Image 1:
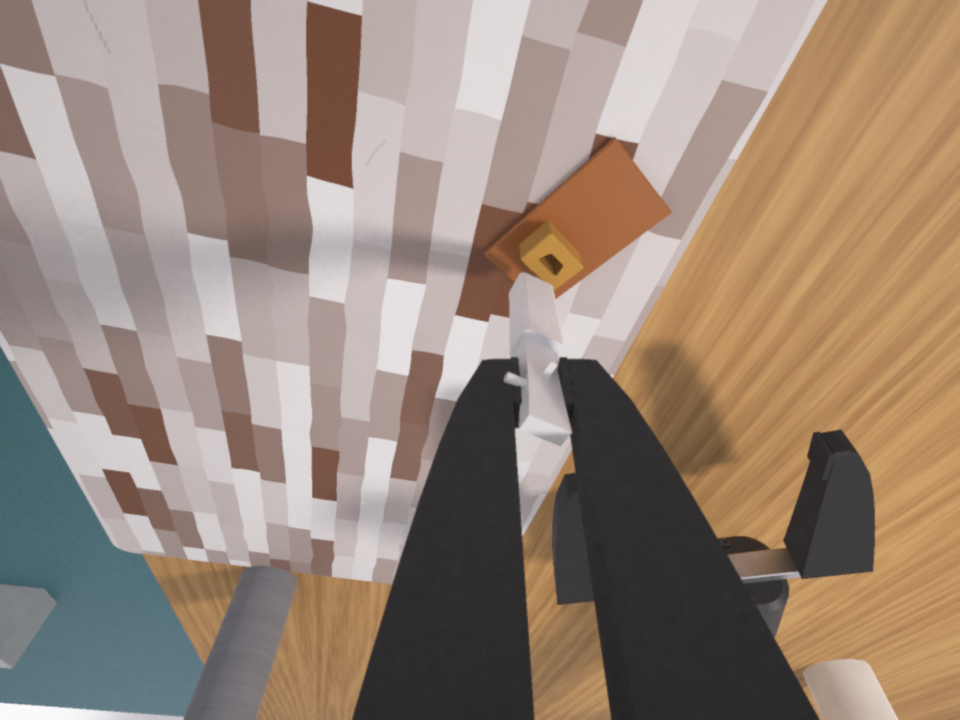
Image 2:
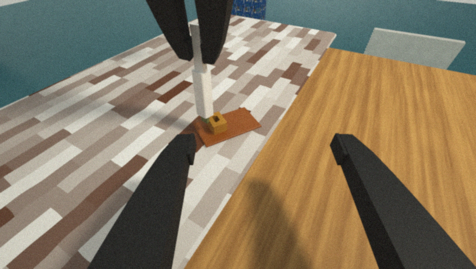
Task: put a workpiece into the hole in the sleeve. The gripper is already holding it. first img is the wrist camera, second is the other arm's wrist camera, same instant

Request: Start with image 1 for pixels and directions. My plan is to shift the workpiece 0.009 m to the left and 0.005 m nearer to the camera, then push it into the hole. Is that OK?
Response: No. That move goes the wrong way. Tilt the workpiece's tail end 8° further from the camera, pivoting on its tip. Turn it 20° clockwise, as seen from its tail end. Move the workpiece 0.009 m to the right and 0.005 m nearer to the camera. Then push it straight in.
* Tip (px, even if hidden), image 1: [530, 282]
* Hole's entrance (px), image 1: [552, 263]
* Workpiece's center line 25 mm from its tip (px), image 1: [533, 314]
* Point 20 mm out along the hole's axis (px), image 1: [558, 295]
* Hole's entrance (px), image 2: [216, 118]
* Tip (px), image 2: [205, 121]
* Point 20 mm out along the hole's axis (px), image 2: [214, 101]
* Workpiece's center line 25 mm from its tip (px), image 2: [203, 96]
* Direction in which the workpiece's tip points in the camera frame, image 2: [-0.01, 0.80, 0.60]
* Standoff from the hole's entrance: 0.001 m
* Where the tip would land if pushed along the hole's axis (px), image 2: [205, 121]
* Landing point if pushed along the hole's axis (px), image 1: [529, 281]
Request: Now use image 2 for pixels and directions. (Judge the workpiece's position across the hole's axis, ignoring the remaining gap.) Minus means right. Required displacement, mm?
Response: -10 mm
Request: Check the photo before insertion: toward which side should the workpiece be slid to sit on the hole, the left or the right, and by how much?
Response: The right, 10 mm
